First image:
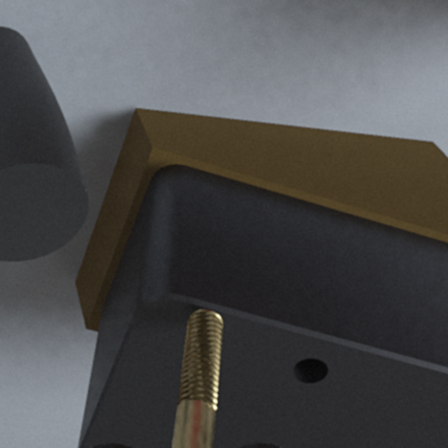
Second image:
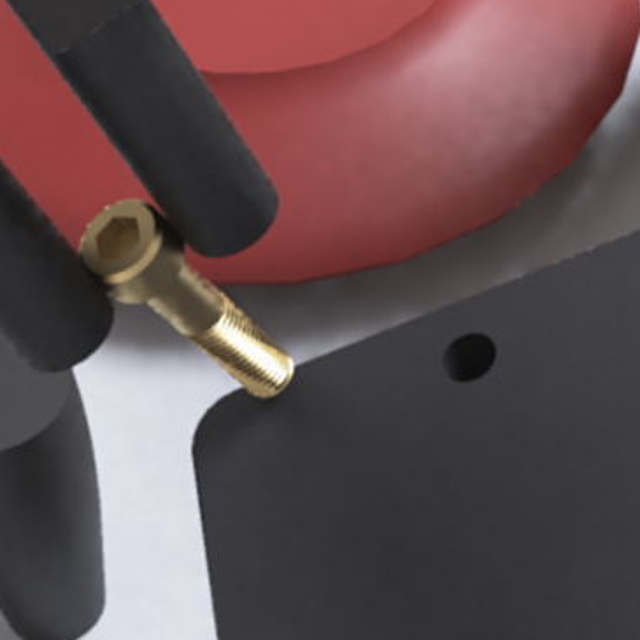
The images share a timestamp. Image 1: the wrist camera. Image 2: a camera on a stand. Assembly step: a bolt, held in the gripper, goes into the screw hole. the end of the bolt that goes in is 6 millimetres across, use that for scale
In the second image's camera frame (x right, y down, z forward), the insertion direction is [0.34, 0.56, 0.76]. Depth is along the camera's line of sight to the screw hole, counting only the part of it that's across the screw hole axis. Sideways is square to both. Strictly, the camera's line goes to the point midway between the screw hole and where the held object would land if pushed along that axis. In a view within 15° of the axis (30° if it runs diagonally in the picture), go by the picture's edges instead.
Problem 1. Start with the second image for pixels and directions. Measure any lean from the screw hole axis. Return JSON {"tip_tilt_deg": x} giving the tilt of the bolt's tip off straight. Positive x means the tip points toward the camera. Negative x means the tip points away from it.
{"tip_tilt_deg": -5}
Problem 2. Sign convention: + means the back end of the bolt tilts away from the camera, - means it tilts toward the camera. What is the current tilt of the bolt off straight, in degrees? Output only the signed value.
-5
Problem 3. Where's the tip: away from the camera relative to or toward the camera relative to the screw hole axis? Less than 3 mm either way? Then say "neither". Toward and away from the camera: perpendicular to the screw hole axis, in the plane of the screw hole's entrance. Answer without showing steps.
Away
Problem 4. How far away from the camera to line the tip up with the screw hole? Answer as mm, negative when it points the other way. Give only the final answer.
-14
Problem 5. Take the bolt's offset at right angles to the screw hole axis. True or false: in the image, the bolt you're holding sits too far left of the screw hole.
True
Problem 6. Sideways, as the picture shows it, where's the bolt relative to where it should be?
Too far left
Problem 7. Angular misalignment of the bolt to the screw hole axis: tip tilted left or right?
Right
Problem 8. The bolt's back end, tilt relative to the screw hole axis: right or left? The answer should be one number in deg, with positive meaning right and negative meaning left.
-5
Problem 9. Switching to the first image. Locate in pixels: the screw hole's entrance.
x=310, y=370
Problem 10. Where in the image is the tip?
x=205, y=320
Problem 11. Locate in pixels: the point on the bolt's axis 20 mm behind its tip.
x=193, y=432
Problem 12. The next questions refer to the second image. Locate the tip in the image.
x=269, y=374
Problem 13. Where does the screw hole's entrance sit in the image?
x=469, y=357
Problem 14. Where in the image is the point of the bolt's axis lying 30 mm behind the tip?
x=135, y=254
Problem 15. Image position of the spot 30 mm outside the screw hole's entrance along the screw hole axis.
x=364, y=198
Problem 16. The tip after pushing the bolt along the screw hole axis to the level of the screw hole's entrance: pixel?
x=276, y=382
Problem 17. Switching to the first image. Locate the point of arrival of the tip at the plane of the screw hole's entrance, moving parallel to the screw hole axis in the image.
x=205, y=312
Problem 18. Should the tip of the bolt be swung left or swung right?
It should be swung left.
